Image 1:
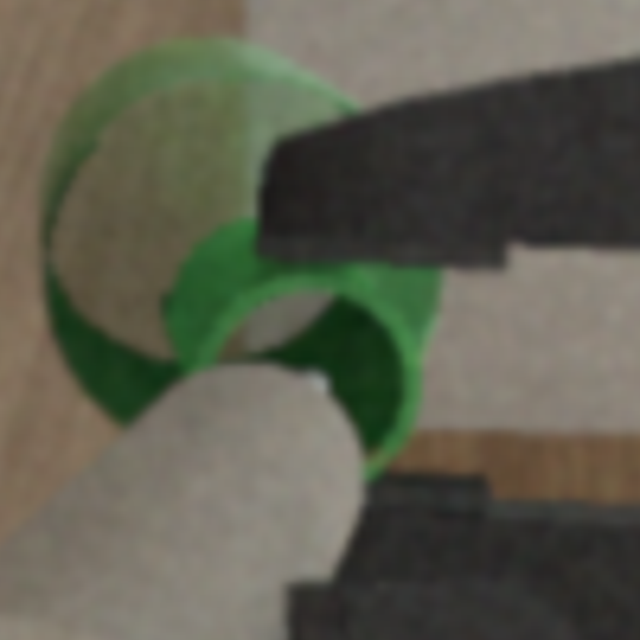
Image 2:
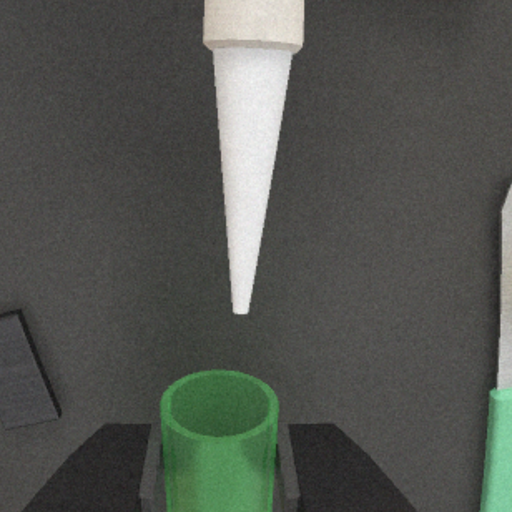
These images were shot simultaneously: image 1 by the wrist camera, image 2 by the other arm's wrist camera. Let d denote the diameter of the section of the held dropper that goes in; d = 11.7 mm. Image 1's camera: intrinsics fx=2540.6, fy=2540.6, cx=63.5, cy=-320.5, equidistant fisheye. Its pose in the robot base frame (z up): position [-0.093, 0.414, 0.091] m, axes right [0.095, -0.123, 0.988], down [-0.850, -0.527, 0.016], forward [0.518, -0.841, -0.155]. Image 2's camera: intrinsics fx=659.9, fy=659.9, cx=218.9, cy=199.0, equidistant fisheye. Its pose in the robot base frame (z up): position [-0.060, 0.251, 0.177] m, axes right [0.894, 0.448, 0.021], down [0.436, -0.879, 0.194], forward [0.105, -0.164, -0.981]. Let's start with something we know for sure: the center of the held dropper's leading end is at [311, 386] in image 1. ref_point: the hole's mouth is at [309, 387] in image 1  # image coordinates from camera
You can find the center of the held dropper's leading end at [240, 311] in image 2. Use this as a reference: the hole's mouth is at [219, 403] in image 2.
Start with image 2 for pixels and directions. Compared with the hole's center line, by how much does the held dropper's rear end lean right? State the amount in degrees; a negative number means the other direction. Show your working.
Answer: Tip at [240, 311]
30 mm back along its center line: [249, 115]
If it were straight, that would be at [243, 121]
The difference has a component of 7.7 px right
At about 7.04 px/mm, that's 7.7 / 7.04 = 1.1 mm
Its rear end leans asin(1.1 / 30) = 2° that way, so its tip points left
Answer: 2
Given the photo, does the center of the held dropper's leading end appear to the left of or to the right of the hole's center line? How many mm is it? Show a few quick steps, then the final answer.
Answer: Tip at [240, 311], hole at [219, 403]
Gap along the axis ≈ 16.7 mm
Pushed straight in, it lands at [238, 396]
Its miss has a component of 19.5 px right
Scale that way ≈ 6.04 px/mm
Offset = 19.5 / 6.04 = 3.2 mm
Answer: 3.2 mm right
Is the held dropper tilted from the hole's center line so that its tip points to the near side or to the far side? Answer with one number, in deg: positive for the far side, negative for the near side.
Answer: -12
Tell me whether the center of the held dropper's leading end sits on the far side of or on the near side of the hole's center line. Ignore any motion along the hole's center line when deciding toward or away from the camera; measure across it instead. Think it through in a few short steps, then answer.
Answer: Image 2: tip at [240, 311], hole at [219, 403]
Image 1: tip at [311, 386], hole at [309, 387]
Let g be the gap along the axis, d the offset away from image 2's camera, and s the offset to the right in image 2
s ≈ 3.2 mm
In image 2 it looks 14.2 mm out along the axis: 0.78 g + 0.62 d - 0.01 s = 14.2
In image 1 it looks 0.1 mm across the axis (right is positive): -0.84 d + 0.55 s = 0.1
Solving: g = 16.7 mm, d = 2.0 mm
Answer: far side
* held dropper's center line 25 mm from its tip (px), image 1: [274, 438]
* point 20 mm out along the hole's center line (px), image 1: [337, 436]
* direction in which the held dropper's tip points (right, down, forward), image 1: [0.20, 0.13, 0.97]
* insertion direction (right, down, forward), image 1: [-0.01, 0.08, 1.00]
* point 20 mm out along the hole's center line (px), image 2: [219, 299]
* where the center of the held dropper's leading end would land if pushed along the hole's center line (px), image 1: [289, 349]
